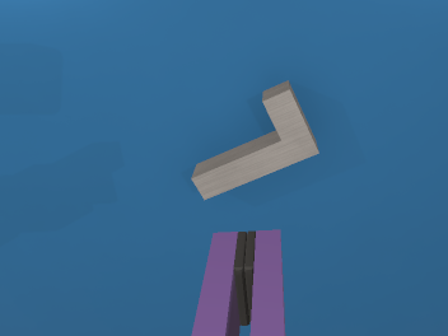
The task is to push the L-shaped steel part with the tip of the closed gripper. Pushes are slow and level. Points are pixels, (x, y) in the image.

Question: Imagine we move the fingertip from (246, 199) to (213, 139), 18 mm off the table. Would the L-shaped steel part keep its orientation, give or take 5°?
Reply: No
